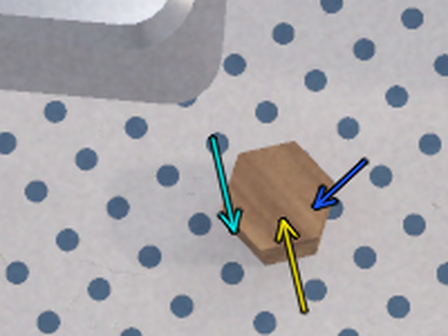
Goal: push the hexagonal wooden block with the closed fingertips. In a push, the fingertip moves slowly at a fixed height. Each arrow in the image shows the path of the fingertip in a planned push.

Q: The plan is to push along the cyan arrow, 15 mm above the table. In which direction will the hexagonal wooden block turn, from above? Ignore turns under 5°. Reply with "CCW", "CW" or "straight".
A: CCW
